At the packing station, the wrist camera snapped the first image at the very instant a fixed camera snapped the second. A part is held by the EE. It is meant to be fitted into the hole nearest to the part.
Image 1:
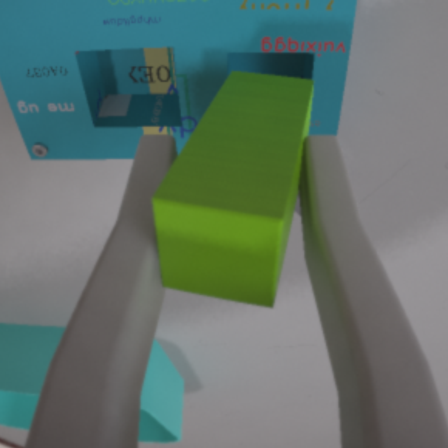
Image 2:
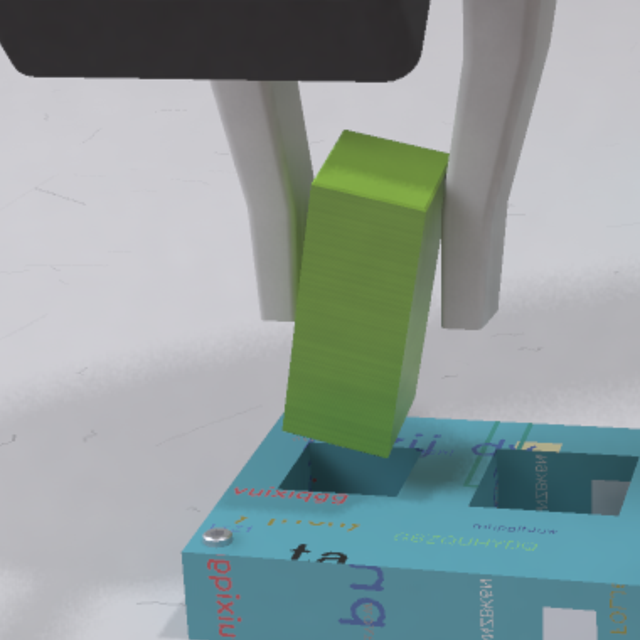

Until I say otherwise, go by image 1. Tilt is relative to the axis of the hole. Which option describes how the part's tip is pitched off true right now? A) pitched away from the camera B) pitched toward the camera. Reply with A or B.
A
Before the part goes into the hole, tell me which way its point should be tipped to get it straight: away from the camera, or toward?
Toward
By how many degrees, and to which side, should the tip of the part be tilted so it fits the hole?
11° to the left
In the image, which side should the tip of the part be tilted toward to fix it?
Left
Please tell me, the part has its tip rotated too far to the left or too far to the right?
Too far to the right.
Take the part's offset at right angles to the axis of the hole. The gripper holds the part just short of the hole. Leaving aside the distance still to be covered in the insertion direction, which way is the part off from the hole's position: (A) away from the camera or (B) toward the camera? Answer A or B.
B
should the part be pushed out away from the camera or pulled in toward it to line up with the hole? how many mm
pushed out away from the camera, 1.0 mm
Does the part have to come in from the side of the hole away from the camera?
No
